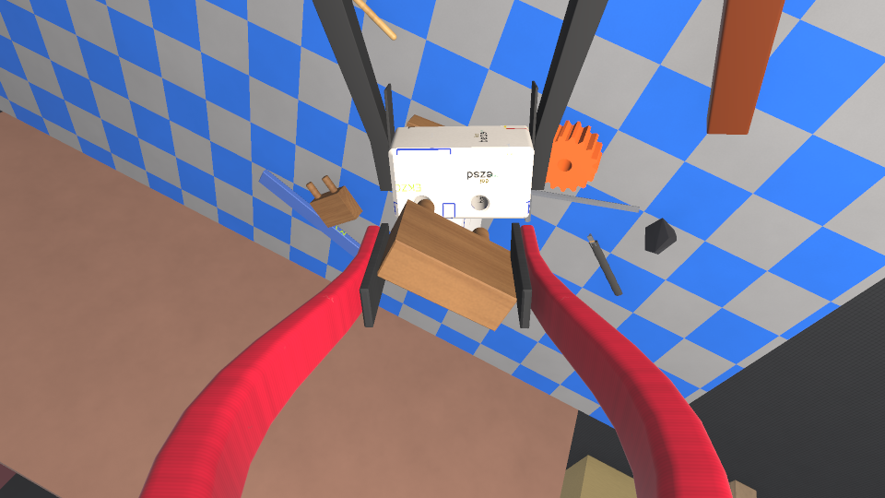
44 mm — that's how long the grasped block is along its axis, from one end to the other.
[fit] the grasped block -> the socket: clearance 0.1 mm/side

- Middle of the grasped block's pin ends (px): [453, 220]
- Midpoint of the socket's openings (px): [450, 204]
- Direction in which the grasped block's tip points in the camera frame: [0.06, -0.47, 0.88]
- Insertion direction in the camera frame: [0.04, -0.58, 0.81]
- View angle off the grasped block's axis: 25°
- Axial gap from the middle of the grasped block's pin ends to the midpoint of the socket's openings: 15.0 mm
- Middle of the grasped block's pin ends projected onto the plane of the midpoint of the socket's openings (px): [454, 199]
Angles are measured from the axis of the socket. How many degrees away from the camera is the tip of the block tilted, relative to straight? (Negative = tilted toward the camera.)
8°
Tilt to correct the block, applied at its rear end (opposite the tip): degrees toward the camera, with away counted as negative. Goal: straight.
-8°
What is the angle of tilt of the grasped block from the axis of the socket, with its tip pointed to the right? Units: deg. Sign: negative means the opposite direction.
1
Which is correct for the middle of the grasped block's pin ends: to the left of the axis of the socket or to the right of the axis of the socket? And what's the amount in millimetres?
1.2 mm right
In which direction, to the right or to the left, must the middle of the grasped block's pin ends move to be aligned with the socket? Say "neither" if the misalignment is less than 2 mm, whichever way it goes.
neither
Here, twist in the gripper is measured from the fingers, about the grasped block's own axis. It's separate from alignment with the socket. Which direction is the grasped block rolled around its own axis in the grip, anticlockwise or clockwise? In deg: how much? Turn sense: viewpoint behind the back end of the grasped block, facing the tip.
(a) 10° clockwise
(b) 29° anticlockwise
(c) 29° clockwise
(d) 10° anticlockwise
c
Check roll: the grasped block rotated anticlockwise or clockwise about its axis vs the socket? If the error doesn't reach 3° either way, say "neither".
Clockwise
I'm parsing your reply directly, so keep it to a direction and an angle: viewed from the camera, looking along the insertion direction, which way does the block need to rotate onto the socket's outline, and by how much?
counterclockwise 29°
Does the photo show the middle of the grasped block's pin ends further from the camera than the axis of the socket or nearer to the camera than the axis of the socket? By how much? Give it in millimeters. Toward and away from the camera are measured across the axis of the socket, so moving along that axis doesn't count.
2.2 mm nearer
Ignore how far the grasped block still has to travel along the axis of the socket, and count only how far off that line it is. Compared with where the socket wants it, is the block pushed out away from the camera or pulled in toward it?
Pulled in
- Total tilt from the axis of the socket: 8°
